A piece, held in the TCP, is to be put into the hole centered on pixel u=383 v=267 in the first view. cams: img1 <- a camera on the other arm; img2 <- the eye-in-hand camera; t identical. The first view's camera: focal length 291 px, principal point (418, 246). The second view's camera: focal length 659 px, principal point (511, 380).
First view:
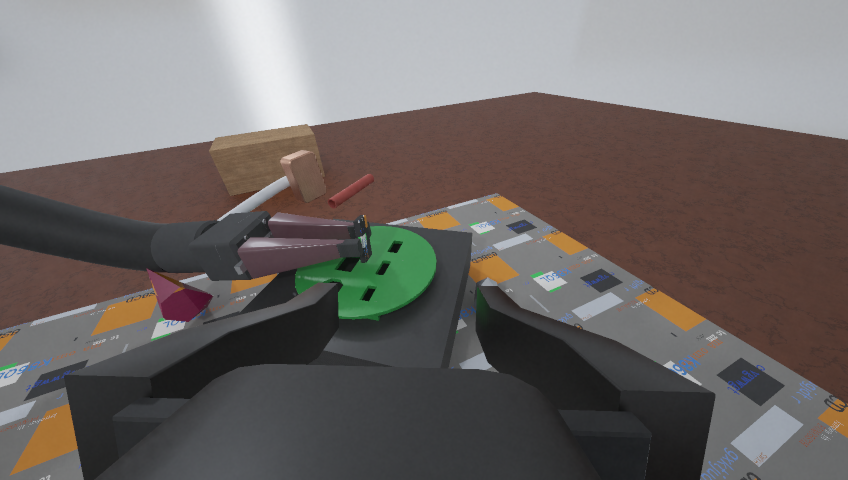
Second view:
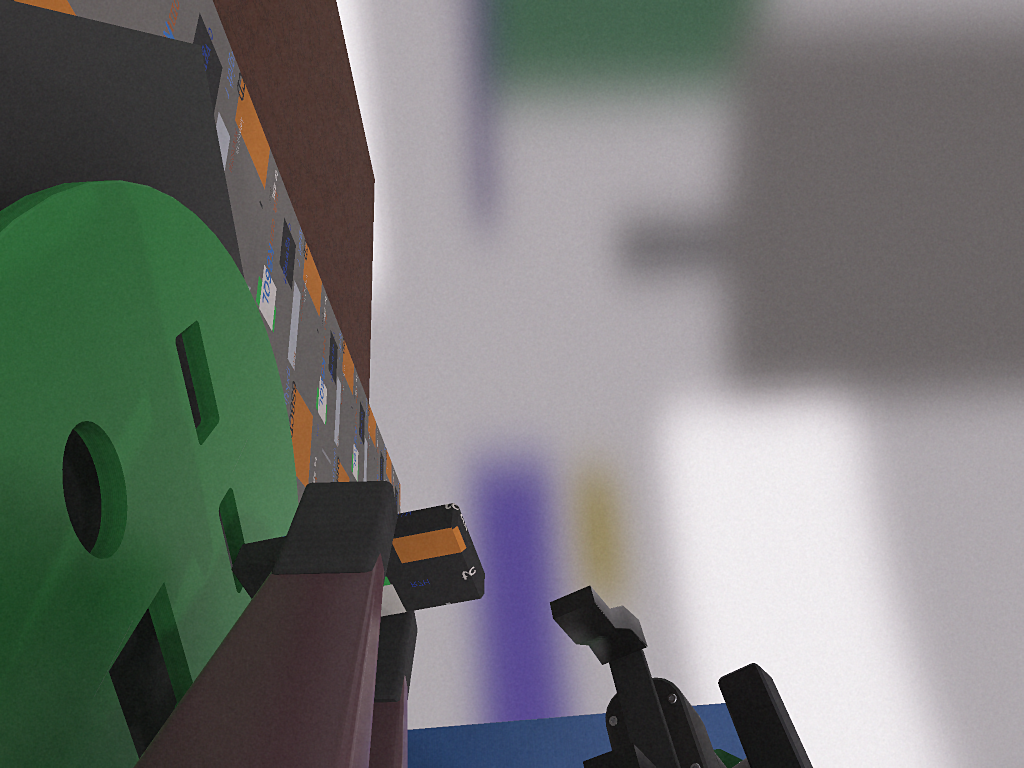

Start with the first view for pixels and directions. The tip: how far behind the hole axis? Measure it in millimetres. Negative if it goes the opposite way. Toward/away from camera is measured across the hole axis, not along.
8.0
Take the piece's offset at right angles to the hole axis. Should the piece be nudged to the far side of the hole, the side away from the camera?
No
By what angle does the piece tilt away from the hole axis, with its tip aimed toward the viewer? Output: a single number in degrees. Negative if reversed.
13.4
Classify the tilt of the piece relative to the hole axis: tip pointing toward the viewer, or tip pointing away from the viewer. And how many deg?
13.4° toward
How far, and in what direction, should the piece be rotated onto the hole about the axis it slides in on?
9.4 degrees clockwise
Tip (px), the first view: (366, 258)
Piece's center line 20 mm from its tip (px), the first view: (363, 241)
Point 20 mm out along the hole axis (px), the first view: (380, 252)
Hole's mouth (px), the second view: (234, 540)
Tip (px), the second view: (257, 591)
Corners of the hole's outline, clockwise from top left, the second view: (231, 484), (250, 569), (238, 597), (217, 508)
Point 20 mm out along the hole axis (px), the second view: (323, 534)
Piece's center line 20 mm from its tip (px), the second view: (348, 574)
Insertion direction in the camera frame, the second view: [-1.00, 0.05, -0.06]
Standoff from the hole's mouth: 9.7 mm
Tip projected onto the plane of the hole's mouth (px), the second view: (209, 594)
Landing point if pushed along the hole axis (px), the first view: (368, 265)
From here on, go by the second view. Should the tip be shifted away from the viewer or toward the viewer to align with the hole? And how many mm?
13.6 mm away
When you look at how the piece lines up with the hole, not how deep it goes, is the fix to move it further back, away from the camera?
Yes
